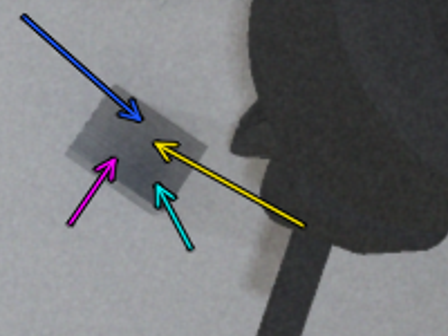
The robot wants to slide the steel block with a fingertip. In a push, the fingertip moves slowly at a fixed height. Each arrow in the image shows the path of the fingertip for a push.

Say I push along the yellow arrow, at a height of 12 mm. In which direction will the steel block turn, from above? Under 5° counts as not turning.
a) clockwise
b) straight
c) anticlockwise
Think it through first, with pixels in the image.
The push goes from (303, 225) to (156, 143).
In the image, it goes mostly left.
The center of mass is at (134, 151).
The push's line passes above the center of mass.
Pushing left, above the center of mass, turns it counterclockwise.
Answer: c
